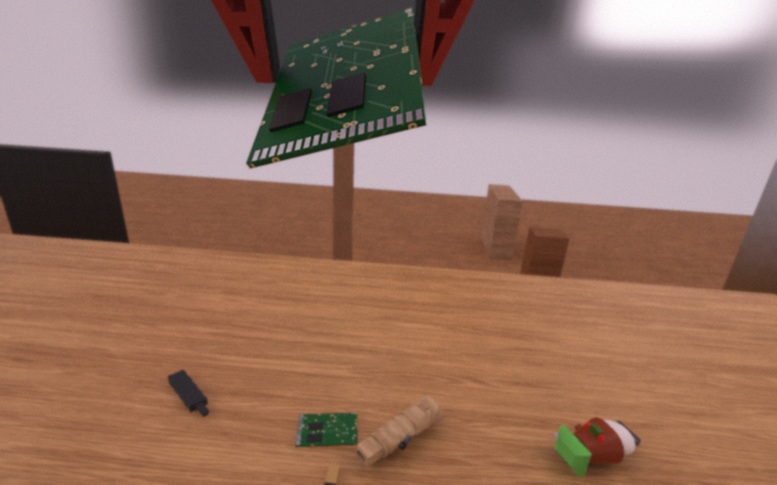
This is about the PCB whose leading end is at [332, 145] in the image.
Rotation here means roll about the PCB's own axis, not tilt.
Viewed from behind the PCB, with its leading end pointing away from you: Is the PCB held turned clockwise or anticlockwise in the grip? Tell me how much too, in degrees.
20 deg clockwise
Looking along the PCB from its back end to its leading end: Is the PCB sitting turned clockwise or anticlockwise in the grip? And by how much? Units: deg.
20 deg clockwise
